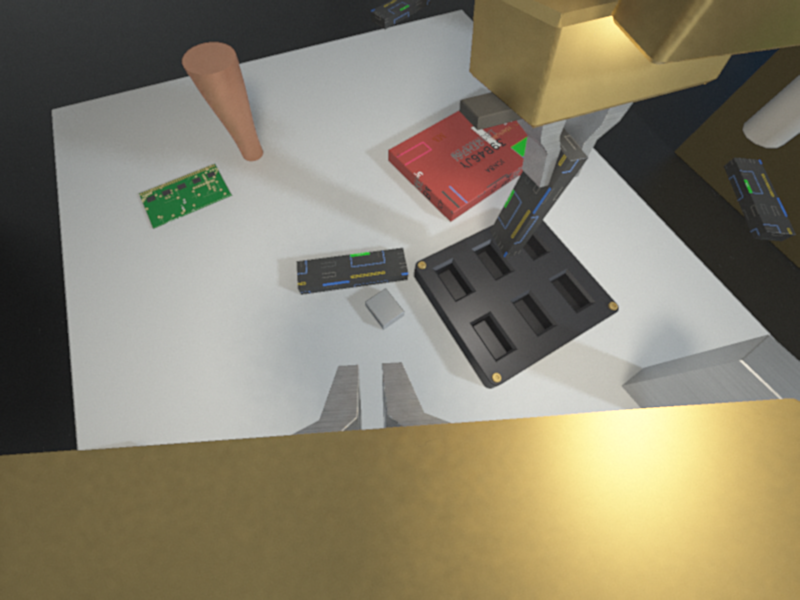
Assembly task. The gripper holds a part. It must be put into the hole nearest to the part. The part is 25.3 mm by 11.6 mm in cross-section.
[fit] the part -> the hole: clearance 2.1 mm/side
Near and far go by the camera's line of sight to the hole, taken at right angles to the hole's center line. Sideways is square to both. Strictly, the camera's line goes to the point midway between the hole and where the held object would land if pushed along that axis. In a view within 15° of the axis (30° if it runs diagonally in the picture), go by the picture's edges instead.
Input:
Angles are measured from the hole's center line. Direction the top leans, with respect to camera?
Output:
Away from the camera.
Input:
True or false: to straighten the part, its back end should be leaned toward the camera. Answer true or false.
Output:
true
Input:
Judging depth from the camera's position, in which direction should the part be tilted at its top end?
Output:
Toward the camera's position
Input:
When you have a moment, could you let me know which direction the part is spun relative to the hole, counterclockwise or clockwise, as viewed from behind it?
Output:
Clockwise
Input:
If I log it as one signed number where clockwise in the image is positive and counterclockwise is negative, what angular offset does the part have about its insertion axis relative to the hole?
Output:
11.5°
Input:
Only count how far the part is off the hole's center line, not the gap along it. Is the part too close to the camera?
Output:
No.
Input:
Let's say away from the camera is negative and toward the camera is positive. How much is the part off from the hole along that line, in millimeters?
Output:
-4.9 mm
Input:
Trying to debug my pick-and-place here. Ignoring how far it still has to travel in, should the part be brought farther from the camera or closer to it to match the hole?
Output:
Closer
